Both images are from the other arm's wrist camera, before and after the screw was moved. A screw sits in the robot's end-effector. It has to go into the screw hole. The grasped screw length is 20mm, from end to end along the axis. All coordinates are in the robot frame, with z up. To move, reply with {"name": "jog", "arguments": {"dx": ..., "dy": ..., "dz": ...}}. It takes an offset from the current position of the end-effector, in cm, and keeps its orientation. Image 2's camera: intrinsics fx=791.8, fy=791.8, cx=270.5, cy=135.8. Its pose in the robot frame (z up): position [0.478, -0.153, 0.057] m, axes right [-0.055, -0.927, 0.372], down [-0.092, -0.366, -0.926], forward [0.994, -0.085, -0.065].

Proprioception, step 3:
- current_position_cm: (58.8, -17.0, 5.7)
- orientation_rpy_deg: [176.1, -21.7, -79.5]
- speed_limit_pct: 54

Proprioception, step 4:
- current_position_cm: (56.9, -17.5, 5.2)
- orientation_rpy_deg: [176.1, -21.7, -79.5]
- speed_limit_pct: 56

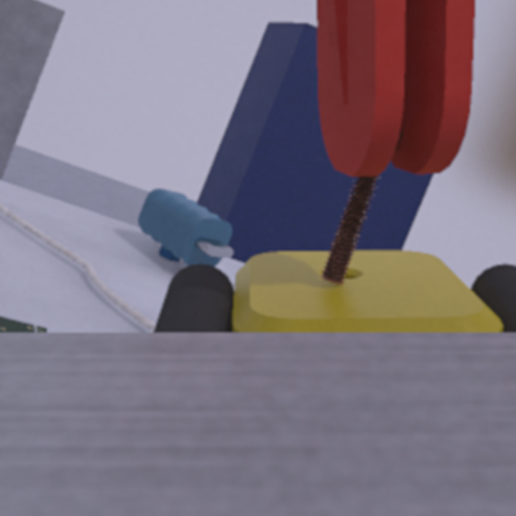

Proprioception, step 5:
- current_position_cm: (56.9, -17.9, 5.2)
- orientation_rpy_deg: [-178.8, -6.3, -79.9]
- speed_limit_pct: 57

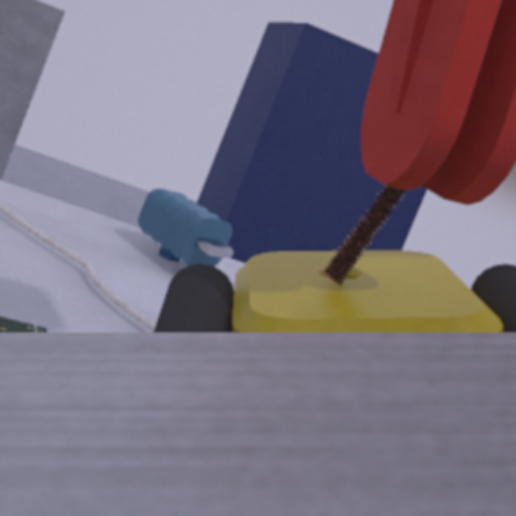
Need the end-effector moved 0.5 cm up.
{"name": "jog", "arguments": {"dx": 0.0, "dy": 0.0, "dz": 0.5}}
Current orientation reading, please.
[-178.8, -6.3, -79.9]
